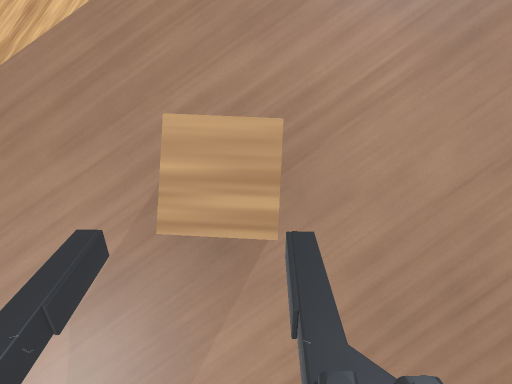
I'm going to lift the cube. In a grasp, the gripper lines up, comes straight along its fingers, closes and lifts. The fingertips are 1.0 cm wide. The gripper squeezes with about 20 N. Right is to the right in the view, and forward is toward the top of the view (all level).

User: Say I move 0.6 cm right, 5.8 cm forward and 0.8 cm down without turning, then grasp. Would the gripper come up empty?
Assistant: Yes

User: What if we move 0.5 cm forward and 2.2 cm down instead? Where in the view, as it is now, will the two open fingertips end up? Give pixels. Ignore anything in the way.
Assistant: (134, 221) and (281, 222)

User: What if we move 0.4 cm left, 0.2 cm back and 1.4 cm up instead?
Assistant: (67, 257) and (272, 259)

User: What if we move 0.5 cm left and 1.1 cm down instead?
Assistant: (106, 238) and (268, 240)
